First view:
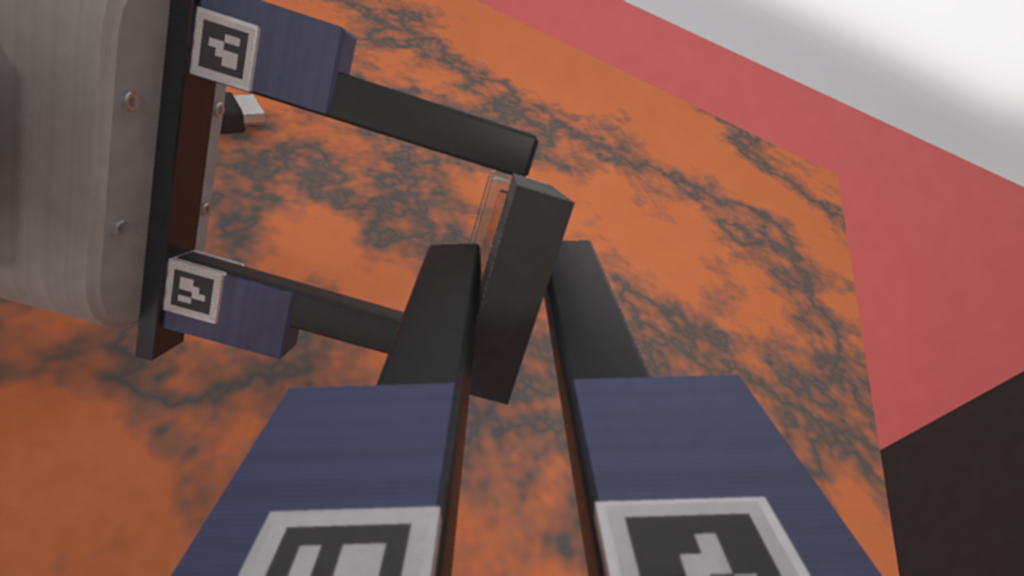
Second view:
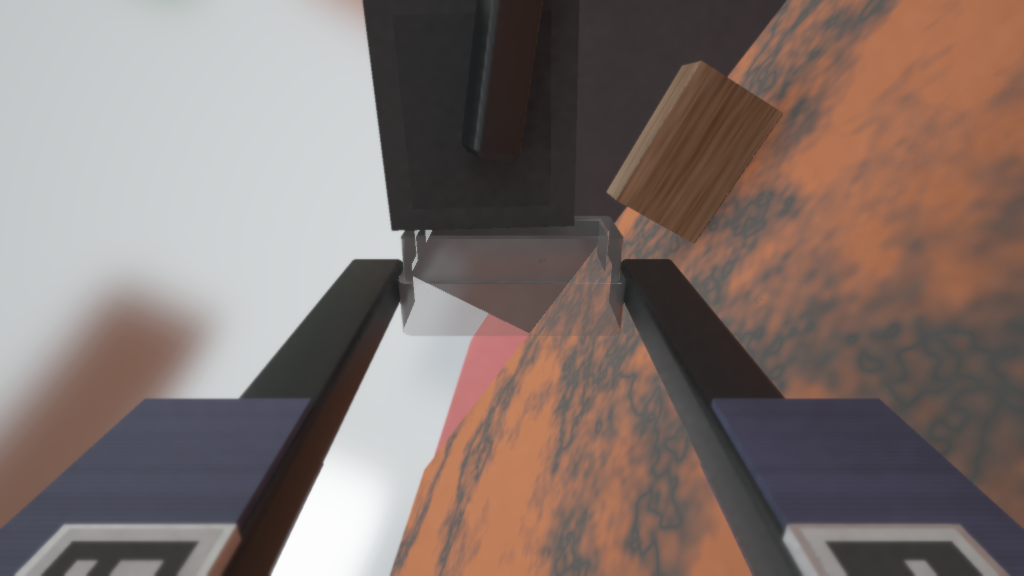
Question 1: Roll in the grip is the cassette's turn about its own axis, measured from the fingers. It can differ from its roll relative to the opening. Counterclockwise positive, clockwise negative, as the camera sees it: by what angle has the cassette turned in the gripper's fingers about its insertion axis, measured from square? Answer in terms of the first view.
-18°
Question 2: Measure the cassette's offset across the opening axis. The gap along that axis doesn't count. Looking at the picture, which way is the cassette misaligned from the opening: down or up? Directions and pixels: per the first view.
Up
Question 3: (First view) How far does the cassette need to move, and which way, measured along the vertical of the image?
6.2 mm toward the bottom
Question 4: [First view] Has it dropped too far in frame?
No
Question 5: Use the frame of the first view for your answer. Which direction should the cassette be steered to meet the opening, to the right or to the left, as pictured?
It should be steered to the left.
